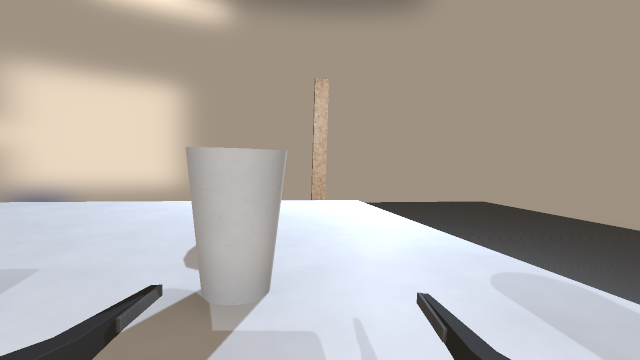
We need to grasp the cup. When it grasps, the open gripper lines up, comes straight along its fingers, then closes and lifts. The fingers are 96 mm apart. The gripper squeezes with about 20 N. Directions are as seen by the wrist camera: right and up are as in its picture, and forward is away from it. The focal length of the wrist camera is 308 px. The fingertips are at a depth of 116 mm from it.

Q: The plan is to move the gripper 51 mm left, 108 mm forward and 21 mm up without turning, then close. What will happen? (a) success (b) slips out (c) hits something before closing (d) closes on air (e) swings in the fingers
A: a
